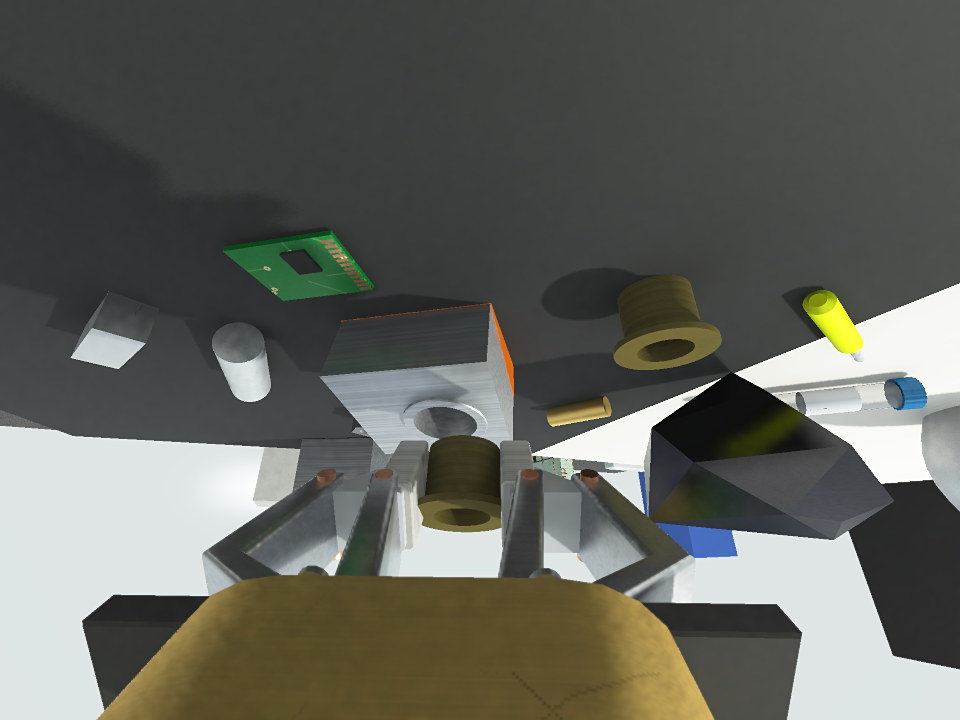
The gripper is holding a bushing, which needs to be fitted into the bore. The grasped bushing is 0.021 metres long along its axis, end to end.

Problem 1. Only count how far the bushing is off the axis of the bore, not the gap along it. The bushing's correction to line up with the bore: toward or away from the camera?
Away
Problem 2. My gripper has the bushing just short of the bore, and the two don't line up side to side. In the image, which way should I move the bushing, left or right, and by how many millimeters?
Left, 8 mm
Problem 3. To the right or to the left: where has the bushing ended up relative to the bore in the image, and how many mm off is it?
To the right, 8 mm
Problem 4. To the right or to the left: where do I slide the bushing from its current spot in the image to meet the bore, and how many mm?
To the left, 8 mm
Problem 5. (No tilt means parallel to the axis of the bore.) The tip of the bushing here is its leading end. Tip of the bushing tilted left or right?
Left
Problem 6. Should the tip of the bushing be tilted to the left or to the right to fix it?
The tip should be tilted to the right.
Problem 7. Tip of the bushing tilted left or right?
Left
